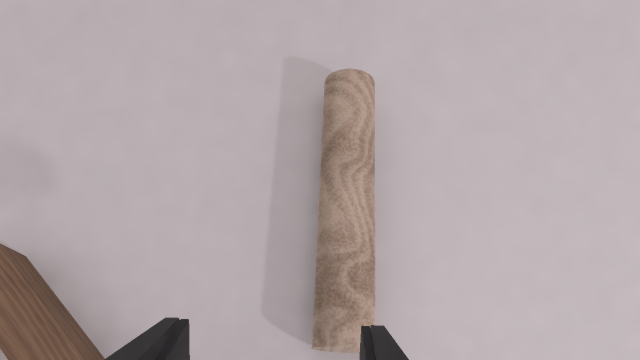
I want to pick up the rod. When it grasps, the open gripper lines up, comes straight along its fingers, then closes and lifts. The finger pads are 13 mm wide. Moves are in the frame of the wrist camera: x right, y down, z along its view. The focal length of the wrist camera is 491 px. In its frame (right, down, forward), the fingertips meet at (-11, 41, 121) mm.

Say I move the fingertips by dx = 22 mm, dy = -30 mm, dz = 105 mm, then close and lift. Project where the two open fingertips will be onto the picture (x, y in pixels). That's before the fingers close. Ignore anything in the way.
(298, 201) and (389, 205)

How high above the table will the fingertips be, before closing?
26 mm

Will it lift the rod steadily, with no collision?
No.

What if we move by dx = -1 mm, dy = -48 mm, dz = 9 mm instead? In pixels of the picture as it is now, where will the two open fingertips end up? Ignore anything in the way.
(197, 152) and (354, 158)

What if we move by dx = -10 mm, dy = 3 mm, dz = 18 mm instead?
(171, 333) and (319, 339)

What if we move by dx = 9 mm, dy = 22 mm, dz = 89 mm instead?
(265, 325) and (363, 329)

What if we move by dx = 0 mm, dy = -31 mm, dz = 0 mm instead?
(190, 216) and (359, 223)

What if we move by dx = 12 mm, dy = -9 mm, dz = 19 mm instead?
(248, 287) and (394, 292)

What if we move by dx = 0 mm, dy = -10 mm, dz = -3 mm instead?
(186, 307) and (360, 314)
